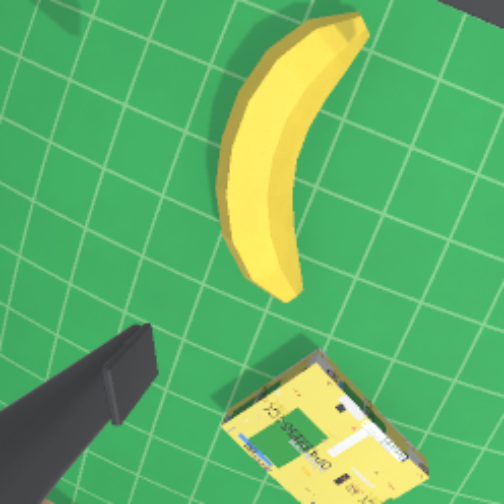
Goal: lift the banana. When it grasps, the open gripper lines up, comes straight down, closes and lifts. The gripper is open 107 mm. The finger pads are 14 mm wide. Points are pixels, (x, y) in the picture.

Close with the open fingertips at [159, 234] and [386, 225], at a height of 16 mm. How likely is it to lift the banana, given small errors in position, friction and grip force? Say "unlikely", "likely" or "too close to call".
too close to call
